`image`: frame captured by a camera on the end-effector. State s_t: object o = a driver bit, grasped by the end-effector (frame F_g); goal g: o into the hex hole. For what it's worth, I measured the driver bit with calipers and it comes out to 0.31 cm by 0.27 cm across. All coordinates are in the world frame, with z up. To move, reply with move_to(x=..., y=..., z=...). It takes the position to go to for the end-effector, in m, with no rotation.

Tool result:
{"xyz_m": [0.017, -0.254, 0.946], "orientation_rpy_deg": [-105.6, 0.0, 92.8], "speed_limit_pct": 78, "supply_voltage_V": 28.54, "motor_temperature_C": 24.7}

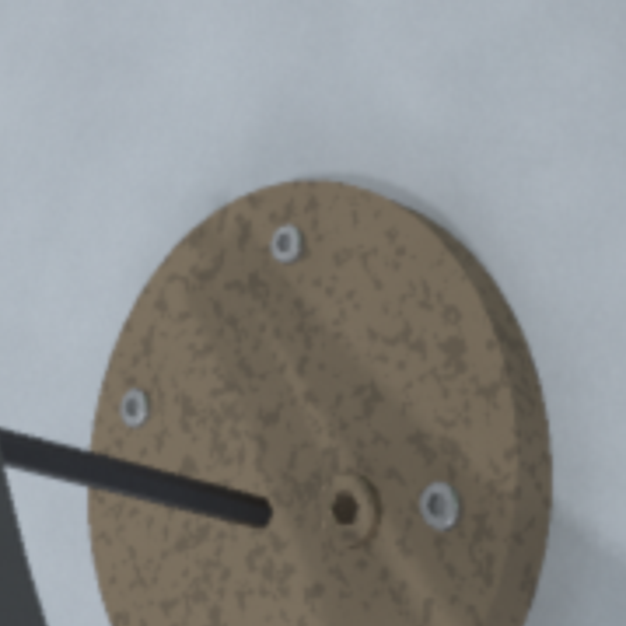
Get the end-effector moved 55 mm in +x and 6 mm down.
move_to(x=0.072, y=-0.254, z=0.940)

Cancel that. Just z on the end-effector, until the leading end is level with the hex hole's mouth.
move_to(x=0.017, y=-0.254, z=0.935)

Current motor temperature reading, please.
24.7 C
